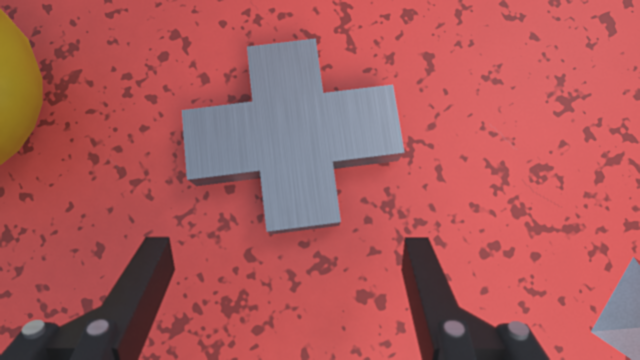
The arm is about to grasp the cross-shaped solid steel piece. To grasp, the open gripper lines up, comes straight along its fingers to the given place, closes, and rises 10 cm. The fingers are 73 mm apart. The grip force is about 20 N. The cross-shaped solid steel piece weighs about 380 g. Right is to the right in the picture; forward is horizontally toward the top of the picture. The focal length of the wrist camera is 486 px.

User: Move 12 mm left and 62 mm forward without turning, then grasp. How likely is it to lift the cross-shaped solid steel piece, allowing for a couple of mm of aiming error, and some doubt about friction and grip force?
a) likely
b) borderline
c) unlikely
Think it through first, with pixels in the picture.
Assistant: Open fingertips: (147, 71) and (360, 71)
Their height above the table: 35 mm
Way in: clear.
Between the pads: nothing. They close 21 mm short of it.
Answer: c
